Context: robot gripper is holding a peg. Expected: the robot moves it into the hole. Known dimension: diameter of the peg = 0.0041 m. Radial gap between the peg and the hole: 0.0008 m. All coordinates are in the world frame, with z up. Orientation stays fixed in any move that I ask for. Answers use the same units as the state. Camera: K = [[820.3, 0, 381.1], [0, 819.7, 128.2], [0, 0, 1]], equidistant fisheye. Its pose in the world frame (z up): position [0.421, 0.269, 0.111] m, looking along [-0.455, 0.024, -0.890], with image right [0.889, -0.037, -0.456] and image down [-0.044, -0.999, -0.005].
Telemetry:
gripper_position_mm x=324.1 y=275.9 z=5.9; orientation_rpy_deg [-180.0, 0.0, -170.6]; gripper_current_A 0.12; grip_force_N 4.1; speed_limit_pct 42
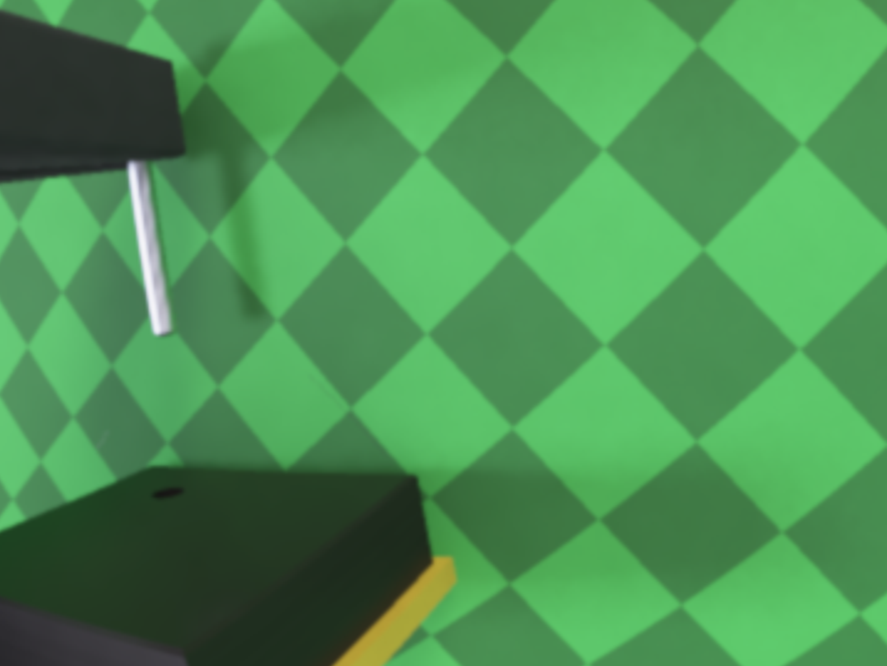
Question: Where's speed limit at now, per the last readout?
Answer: 42%

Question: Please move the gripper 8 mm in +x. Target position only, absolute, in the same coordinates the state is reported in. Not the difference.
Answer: x=332.1 y=275.9 z=5.9
